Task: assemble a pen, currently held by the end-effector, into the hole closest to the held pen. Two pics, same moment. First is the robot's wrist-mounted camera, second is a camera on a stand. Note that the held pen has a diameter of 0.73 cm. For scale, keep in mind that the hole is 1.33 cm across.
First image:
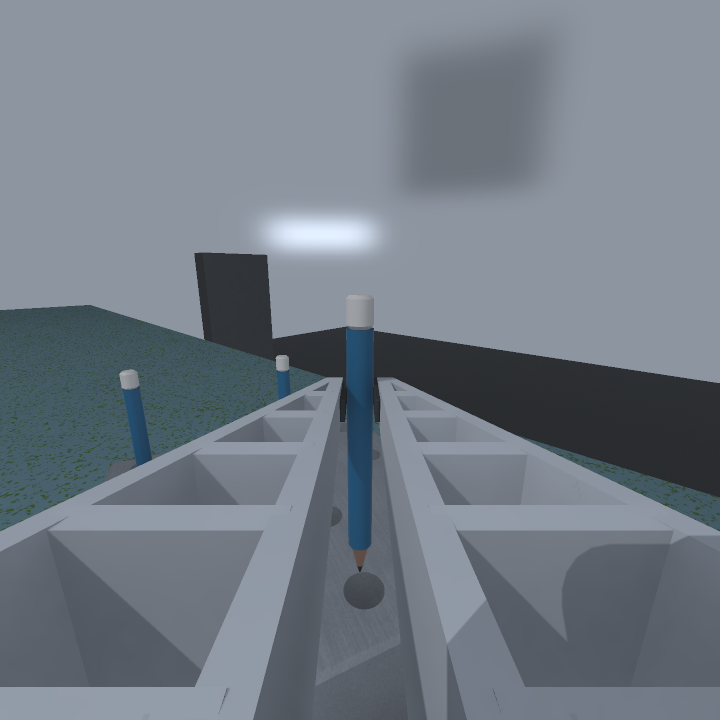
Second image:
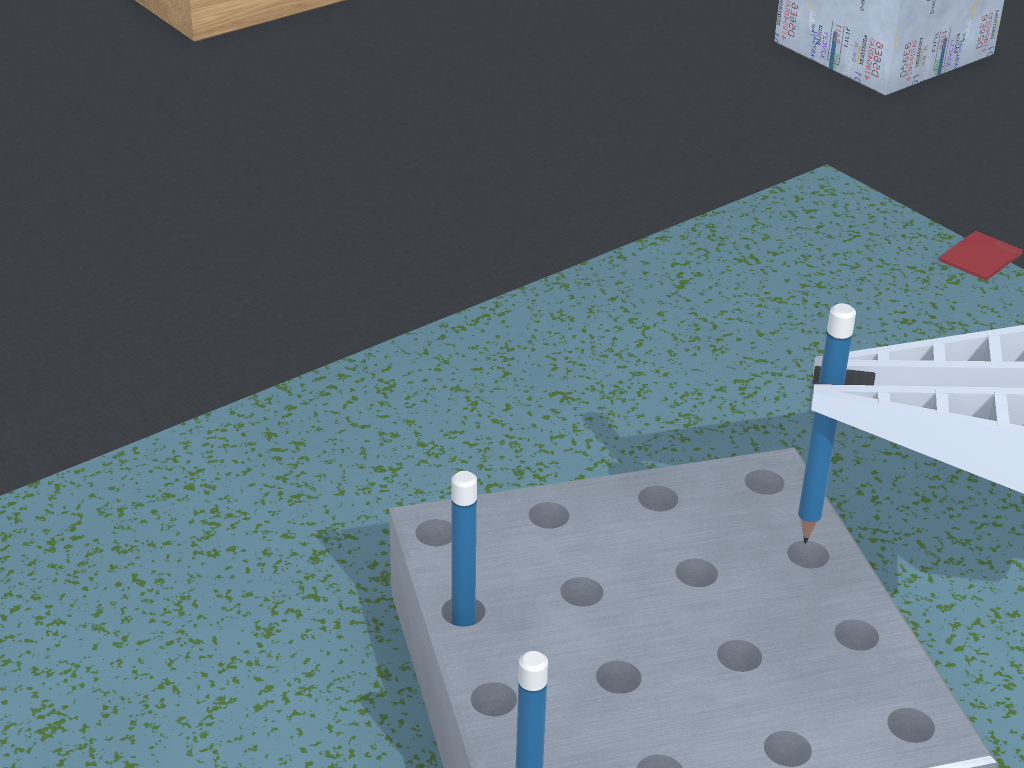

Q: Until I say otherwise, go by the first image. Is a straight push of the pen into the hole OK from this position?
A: Yes. It's lined up and straight, so guide it straight in.
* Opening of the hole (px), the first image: (364,589)
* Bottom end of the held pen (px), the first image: (359,570)
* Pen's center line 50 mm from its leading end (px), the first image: (359,429)
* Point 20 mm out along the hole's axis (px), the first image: (364,537)
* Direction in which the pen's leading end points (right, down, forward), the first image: [0.00, 0.97, 0.26]
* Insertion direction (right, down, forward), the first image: [0.00, 0.97, 0.25]
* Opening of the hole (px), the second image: (808,554)
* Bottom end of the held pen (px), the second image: (805,542)
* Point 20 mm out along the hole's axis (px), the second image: (816,505)
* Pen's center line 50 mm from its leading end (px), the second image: (826,414)
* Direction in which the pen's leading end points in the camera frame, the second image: [-0.02, 0.81, 0.58]
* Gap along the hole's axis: 5.8 mm
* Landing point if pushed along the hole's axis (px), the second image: (803,556)
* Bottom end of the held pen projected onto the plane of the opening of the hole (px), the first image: (359,585)
